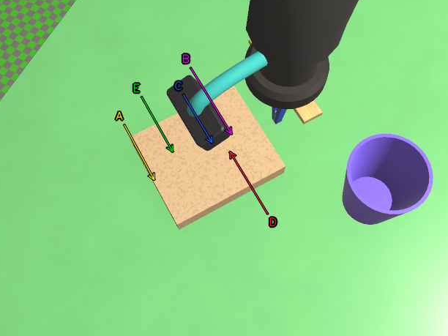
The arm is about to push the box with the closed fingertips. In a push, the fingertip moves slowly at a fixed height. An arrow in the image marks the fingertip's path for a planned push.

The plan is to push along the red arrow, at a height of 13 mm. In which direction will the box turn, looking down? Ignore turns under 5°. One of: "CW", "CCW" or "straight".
CCW
